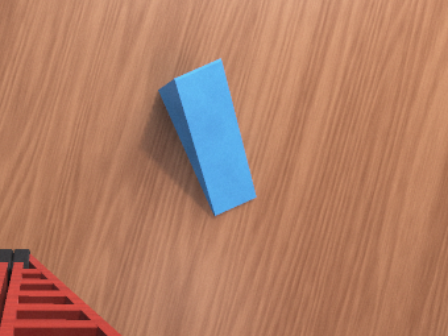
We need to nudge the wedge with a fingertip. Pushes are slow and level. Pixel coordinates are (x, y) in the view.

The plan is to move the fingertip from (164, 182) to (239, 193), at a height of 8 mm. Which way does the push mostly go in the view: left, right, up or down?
right

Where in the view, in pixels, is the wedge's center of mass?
(205, 123)

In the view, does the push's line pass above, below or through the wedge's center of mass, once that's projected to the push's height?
Below it

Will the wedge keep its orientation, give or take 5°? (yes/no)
no
